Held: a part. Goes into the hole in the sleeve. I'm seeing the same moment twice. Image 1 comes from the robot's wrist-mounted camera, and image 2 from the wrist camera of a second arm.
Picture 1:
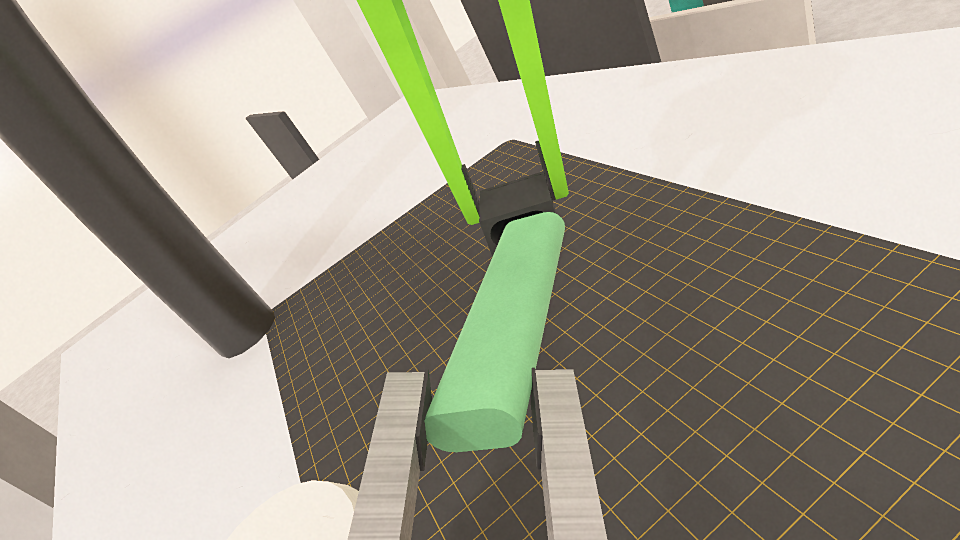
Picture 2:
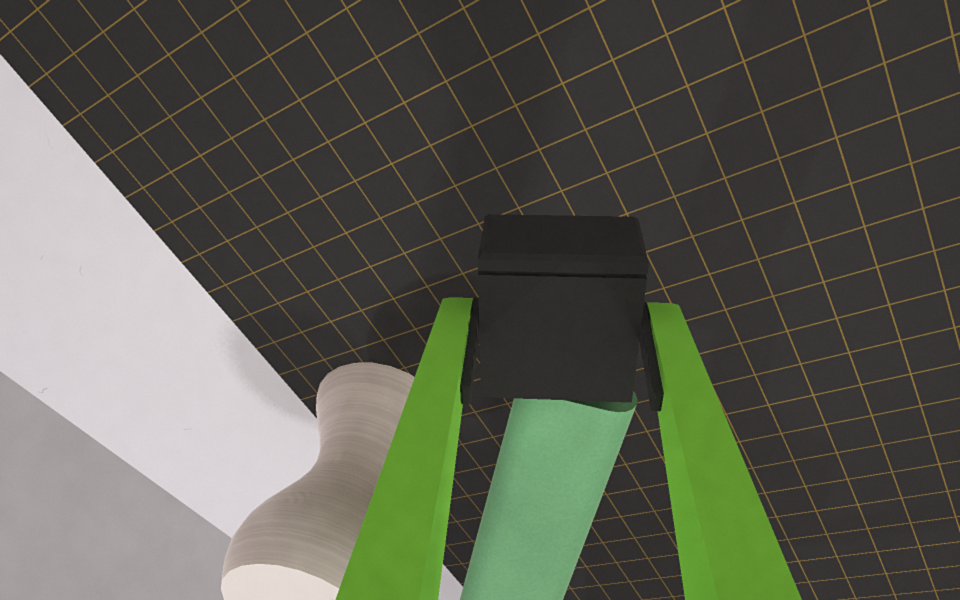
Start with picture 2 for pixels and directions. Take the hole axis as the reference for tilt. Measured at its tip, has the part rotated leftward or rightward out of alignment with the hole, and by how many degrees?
Rightward, 12°
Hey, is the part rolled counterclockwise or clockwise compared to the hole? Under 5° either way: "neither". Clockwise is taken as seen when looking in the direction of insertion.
neither
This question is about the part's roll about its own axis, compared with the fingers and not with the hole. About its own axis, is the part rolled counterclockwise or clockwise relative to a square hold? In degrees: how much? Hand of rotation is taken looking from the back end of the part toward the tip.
20° counterclockwise
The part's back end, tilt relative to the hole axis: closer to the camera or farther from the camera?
closer
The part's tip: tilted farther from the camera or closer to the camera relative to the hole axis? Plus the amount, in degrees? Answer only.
4° farther
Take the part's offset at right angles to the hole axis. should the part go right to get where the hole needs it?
no
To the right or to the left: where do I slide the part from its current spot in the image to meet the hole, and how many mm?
To the left, 5.9 mm
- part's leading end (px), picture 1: (533, 230)
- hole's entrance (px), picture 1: (520, 229)
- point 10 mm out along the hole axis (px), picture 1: (522, 239)
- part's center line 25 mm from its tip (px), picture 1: (525, 257)
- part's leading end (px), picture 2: (579, 385)
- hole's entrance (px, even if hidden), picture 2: (555, 372)
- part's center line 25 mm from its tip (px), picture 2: (554, 461)
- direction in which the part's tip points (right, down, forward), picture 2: [0.19, -0.85, -0.49]
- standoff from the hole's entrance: 4.1 mm
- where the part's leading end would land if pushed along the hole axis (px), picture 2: (580, 372)
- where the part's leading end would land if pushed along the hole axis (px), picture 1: (533, 226)
